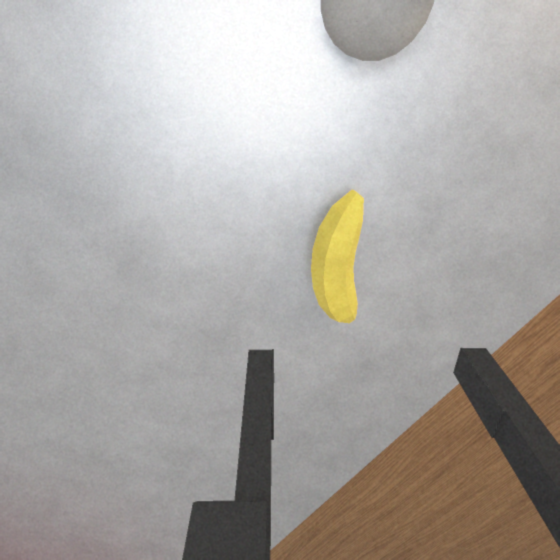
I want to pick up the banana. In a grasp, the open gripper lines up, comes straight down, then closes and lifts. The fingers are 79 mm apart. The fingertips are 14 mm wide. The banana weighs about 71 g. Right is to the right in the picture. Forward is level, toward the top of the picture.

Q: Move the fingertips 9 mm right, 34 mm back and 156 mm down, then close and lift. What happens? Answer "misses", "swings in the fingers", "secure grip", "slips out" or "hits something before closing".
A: secure grip

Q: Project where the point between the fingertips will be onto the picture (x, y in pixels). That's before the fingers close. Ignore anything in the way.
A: (332, 266)

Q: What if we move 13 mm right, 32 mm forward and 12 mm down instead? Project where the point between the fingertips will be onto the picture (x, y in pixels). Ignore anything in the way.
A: (399, 282)

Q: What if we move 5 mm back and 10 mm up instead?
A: (369, 385)
